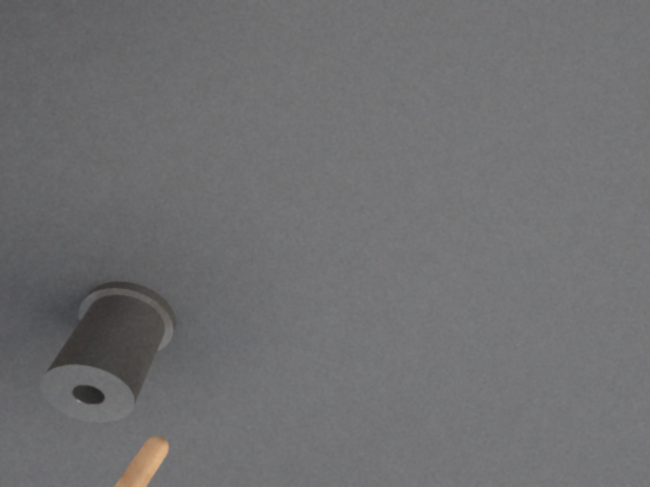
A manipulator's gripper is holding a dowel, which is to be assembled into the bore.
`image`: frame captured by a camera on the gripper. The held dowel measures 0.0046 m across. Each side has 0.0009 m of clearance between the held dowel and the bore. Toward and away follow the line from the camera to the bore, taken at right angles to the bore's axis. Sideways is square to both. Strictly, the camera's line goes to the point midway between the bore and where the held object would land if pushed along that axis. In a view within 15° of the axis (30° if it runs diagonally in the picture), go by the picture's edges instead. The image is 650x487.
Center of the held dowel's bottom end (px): [162, 438]
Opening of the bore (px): [88, 395]
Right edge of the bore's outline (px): [103, 399]
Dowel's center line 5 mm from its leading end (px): [146, 462]
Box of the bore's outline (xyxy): [72, 385, 104, 404]
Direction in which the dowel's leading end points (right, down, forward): [0.28, -0.50, 0.82]
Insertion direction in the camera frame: [0.00, -0.55, 0.83]
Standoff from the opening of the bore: 9 mm
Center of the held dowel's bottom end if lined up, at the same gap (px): [65, 437]
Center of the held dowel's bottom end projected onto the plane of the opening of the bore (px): [176, 396]
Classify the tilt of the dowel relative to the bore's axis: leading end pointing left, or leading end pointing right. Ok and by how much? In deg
Right, 15°
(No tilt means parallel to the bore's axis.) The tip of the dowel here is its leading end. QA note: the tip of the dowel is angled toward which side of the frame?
Right
